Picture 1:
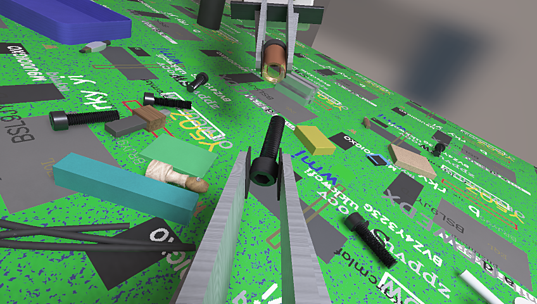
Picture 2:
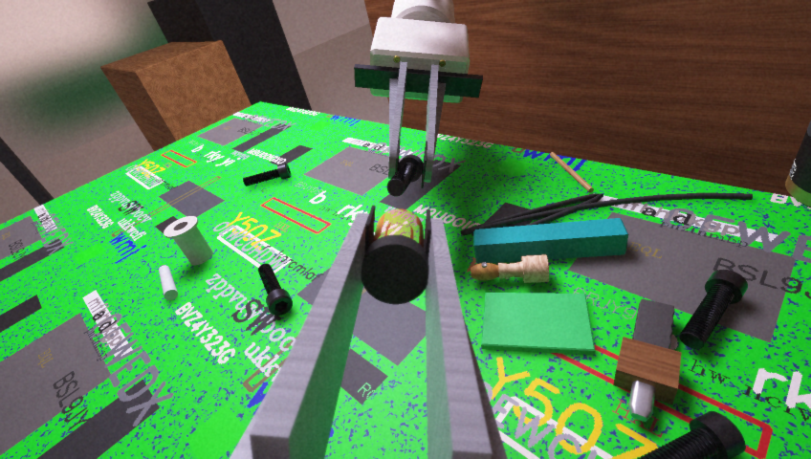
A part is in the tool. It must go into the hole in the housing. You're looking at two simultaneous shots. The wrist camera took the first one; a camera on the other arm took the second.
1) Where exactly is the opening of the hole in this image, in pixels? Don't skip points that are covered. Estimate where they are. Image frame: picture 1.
(273, 73)

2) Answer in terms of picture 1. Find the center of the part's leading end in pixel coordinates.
(278, 120)

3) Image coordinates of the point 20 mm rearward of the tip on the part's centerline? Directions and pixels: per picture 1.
(272, 142)

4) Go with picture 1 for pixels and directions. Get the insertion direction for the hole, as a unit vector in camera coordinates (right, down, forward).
[0.04, -0.75, 0.66]

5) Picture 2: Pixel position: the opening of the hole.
(399, 231)

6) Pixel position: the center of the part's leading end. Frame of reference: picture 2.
(395, 187)

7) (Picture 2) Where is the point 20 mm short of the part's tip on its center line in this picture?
(403, 177)

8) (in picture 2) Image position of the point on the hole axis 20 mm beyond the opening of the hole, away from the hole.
(401, 212)

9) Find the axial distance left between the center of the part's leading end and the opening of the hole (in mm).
55.2

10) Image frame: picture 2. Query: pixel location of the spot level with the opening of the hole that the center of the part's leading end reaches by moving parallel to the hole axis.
(388, 229)

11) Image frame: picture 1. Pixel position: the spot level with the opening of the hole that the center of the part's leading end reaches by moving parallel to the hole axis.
(279, 73)

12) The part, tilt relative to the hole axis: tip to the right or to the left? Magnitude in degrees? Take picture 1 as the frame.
9.3° right

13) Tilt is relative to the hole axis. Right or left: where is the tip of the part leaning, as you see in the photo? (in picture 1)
right

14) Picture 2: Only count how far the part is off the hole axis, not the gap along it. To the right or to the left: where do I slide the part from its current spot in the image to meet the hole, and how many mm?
To the right, 4.6 mm

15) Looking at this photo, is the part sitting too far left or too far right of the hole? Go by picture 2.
It's sitting too far left.
